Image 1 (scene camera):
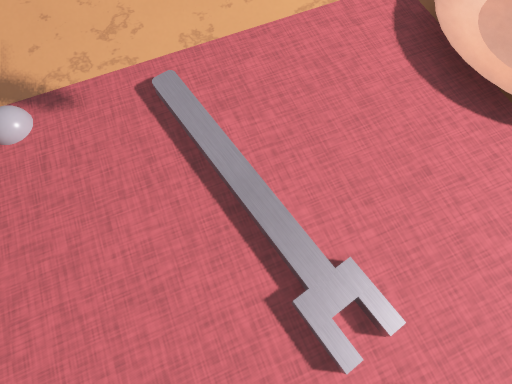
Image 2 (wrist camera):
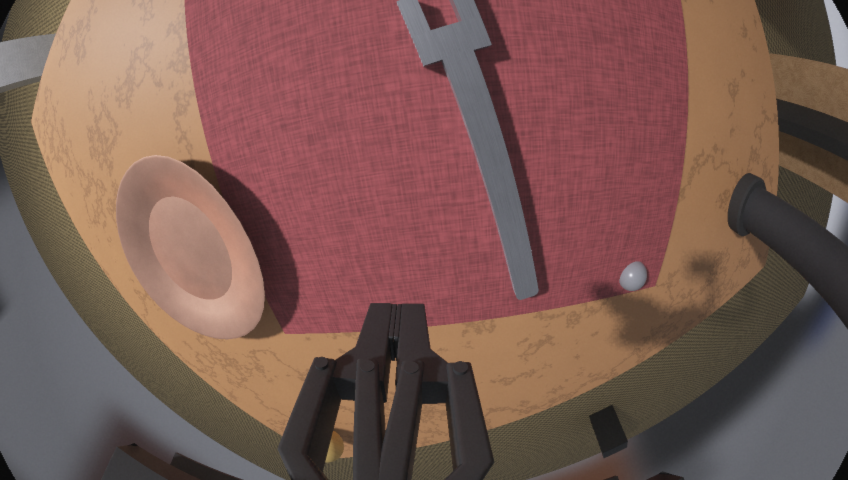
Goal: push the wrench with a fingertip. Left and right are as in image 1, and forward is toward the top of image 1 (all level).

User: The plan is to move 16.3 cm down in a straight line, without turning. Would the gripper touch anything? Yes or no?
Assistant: Yes
